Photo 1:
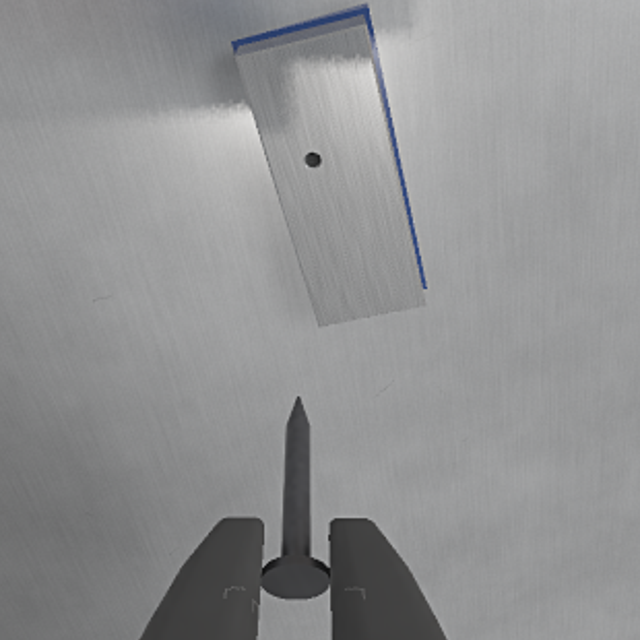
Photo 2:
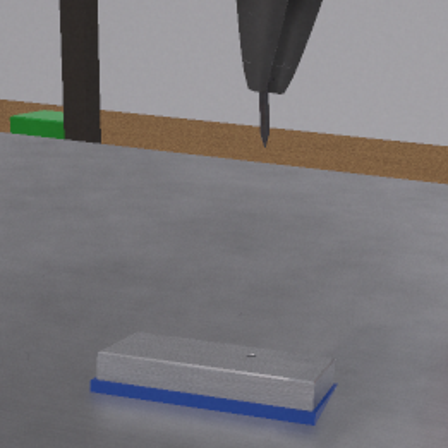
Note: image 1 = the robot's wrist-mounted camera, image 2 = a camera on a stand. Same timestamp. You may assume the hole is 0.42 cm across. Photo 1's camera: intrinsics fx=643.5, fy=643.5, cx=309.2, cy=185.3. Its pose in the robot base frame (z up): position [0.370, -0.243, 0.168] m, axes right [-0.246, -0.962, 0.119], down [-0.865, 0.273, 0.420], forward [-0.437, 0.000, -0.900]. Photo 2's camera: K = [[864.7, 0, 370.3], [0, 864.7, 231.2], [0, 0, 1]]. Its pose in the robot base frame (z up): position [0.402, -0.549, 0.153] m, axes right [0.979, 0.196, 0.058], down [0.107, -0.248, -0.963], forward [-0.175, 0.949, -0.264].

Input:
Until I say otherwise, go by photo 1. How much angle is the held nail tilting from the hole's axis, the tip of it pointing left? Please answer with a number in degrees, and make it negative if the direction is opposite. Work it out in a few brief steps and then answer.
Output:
Tip at x=298, y=397
20 mm back along its center line: x=296, y=528
If it were straight, that would be at x=295, y=518
The difference has a component of 0.5 px right
At about 8.14 px/mm, that's 0.5 / 8.14 = 0.1 mm
Its back end leans asin(0.1 / 20) = 0° that way
=> 0

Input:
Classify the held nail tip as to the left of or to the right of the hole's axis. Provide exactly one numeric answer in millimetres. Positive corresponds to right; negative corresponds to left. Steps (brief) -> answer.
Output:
Tip at x=298, y=397, hole at x=312, y=160
Gap along the axis ≈ 82.2 mm
Pushed straight in, it lands at x=303, y=165
Its miss has a component of 8.9 px left
Scale that way ≈ 3.8 px/mm
Offset = 8.9 / 3.8 = 2.3 mm
=> -2.3

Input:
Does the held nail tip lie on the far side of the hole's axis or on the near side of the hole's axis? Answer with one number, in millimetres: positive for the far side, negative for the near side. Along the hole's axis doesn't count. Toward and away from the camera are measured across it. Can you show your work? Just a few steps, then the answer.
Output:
Photo 1: tip at x=298, y=397, hole at x=312, y=160
Photo 2: tip at x=265, y=147, hole at x=251, y=355
Let g be the gap along the axis, d the offset away from photo 1's camera, and s the offset to the right in photo 1
s ≈ -2.3 mm
In photo 1 it looks 35.4 mm out along the axis: 0.42 g + 0.91 d + 0.02 s = 35.4
In photo 2 it looks 79.4 mm out along the axis: 0.96 g + 0.16 d - 0.25 s = 79.4
Solving: g = 81.9 mm, d = 1.1 mm
=> 1.1

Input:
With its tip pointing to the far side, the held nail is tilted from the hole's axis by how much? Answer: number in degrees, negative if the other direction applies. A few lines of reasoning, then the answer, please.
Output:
Tip at x=298, y=397
20 mm back along its center line: x=296, y=528
If it were straight, that would be at x=295, y=518
The difference has a component of 10.1 px to the far side
At about 5.34 px/mm, that's 10.1 / 5.34 = 1.9 mm
Its back end leans asin(1.9 / 20) = 5° that way, so its tip points to the near side
=> -5

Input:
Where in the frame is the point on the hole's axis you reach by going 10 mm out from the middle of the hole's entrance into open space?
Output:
x=312, y=177

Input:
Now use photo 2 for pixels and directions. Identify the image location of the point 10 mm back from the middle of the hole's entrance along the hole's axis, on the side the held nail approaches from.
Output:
x=253, y=331

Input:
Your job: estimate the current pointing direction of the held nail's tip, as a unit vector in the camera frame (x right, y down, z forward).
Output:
[0.00, 0.99, 0.11]

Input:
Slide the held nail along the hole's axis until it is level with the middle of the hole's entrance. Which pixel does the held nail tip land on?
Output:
x=251, y=353

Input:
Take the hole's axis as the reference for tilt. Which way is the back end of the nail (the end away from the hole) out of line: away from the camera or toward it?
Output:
Away from the camera
